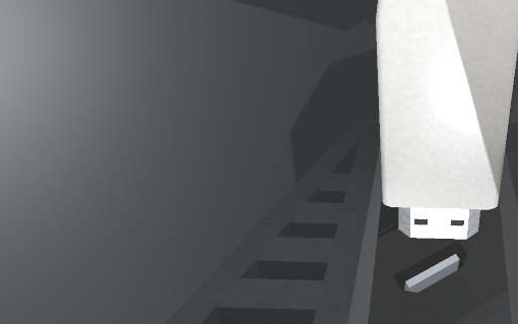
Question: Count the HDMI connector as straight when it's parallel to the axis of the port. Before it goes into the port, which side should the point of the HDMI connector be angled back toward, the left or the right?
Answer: It should be angled back toward the left.
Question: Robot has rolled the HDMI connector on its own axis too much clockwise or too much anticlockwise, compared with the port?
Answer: clockwise
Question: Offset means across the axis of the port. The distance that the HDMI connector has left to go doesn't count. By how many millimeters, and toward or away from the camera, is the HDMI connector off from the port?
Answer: 2.1 mm away from the camera.
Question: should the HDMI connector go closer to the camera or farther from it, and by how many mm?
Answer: closer to the camera, 2.1 mm
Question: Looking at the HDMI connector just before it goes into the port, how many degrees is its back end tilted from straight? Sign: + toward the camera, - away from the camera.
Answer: -8°
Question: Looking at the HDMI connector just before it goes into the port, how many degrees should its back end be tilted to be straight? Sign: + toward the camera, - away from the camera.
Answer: +8°
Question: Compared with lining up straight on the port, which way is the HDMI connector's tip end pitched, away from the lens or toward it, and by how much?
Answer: Toward the lens, 8°
